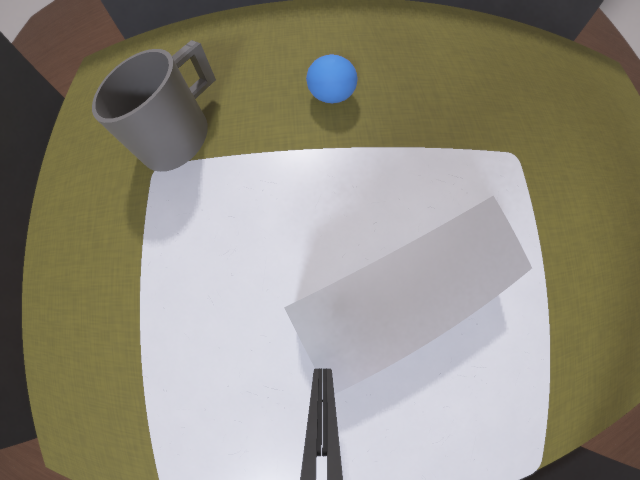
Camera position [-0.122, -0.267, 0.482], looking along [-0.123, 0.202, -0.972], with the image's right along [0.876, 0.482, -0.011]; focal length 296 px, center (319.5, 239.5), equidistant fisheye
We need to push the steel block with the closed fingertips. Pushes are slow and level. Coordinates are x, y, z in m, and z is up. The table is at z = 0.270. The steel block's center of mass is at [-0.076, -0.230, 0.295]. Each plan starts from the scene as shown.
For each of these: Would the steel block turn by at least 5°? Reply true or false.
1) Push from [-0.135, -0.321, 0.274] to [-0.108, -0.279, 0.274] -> false
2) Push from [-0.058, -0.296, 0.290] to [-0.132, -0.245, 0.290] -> true
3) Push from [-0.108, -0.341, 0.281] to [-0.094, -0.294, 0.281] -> false
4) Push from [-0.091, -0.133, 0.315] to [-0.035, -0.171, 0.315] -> true
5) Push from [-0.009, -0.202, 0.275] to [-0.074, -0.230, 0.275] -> true
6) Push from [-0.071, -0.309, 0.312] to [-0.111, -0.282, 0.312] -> true
